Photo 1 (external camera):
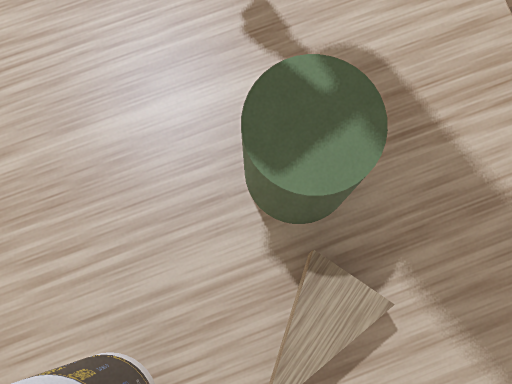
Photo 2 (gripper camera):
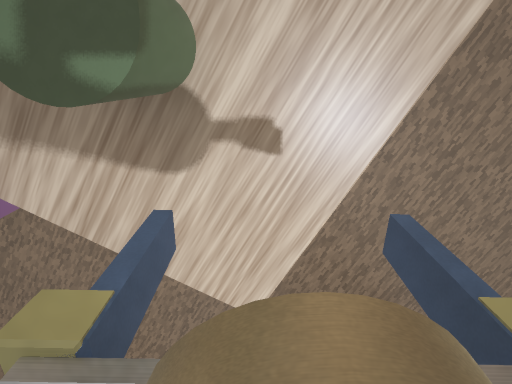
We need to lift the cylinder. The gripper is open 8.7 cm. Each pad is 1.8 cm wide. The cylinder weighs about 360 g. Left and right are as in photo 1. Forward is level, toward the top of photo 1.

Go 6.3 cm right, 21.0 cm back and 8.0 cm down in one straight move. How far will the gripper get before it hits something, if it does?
About 12.7 cm
